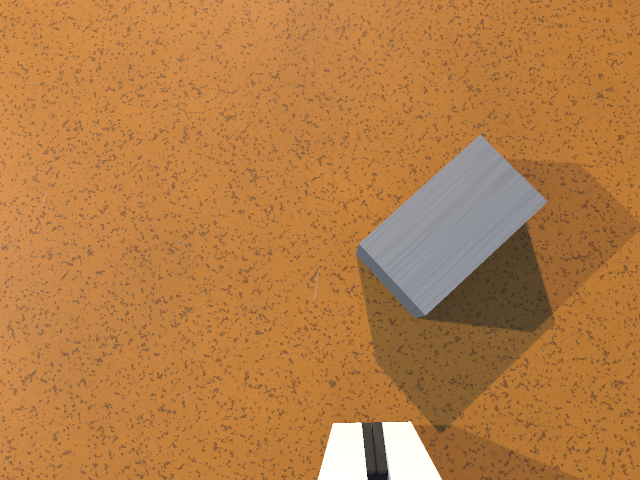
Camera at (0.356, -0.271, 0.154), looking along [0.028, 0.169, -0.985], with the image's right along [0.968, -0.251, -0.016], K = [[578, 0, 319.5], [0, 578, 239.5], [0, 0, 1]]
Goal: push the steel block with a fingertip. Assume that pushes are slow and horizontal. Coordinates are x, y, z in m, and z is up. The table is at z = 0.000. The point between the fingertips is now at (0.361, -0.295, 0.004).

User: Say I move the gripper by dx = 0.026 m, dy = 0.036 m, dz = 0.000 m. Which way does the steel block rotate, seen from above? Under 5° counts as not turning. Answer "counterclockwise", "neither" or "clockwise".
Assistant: neither
